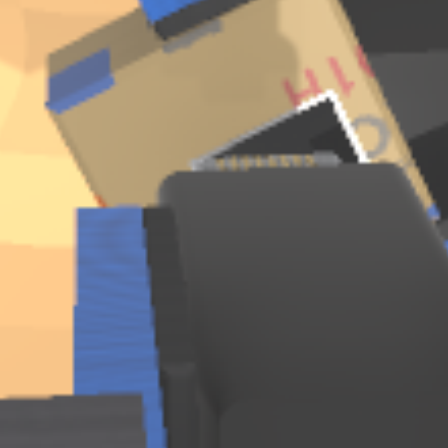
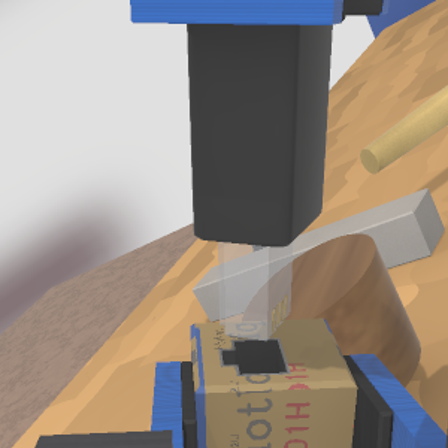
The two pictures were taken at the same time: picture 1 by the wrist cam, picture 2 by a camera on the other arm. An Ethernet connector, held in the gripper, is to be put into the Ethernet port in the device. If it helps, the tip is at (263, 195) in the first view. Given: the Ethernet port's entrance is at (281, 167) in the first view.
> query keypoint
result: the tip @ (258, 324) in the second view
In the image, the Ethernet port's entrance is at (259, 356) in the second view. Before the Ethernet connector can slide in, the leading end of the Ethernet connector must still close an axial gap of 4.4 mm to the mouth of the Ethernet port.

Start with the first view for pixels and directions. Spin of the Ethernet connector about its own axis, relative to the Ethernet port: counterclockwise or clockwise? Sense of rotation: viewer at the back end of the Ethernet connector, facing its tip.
clockwise
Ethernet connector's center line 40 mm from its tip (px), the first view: (324, 388)
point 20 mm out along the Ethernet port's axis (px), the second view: (261, 226)
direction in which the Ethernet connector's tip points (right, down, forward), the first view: [-0.03, -0.41, 0.91]
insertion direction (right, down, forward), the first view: [-0.03, -0.41, 0.91]
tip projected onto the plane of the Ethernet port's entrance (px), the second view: (258, 350)
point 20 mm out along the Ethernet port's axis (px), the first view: (309, 246)

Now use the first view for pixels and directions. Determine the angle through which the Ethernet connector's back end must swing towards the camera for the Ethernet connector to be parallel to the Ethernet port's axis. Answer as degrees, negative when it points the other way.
0
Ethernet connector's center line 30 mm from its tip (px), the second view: (261, 113)
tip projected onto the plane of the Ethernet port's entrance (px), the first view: (258, 179)

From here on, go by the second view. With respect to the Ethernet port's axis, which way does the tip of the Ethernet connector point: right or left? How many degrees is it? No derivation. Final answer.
0°
